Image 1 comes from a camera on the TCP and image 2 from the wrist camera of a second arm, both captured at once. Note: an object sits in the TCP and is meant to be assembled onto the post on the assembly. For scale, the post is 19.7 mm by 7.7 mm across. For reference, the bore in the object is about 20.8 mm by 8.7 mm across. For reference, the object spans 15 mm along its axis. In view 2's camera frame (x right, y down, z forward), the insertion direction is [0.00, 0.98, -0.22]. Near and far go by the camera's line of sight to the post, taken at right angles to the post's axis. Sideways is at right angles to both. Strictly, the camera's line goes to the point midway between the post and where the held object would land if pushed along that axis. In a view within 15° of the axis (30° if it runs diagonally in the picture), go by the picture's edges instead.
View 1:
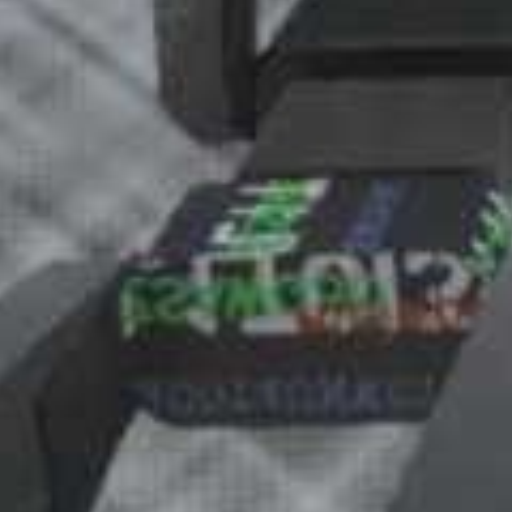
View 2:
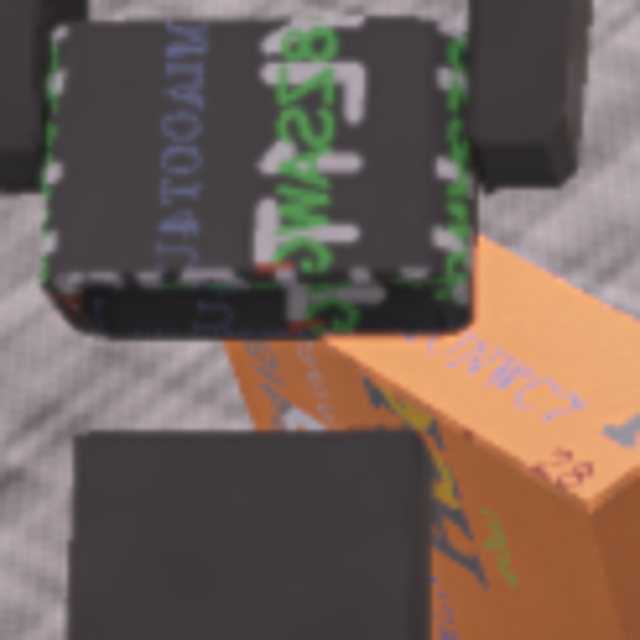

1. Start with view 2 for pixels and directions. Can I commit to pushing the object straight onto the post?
Yes. It's lined up and straight, so slide it straight on.

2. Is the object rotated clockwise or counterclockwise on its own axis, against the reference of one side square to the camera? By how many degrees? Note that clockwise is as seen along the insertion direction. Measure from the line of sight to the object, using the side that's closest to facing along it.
Clockwise, 11 degrees
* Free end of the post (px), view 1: (366, 215)
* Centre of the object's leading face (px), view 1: (348, 256)
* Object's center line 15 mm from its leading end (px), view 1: (310, 340)
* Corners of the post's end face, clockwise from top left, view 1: (228, 170), (494, 164), (501, 260), (239, 266)
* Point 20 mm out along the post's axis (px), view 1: (319, 321)
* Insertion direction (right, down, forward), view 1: [0.00, -0.35, 0.94]
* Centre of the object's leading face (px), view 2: (261, 309)
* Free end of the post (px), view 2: (257, 448)
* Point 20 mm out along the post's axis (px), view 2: (268, 116)
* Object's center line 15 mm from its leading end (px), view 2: (269, 64)
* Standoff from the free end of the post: 8 mm
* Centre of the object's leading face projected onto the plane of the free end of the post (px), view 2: (257, 448)
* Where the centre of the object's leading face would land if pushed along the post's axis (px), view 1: (366, 215)
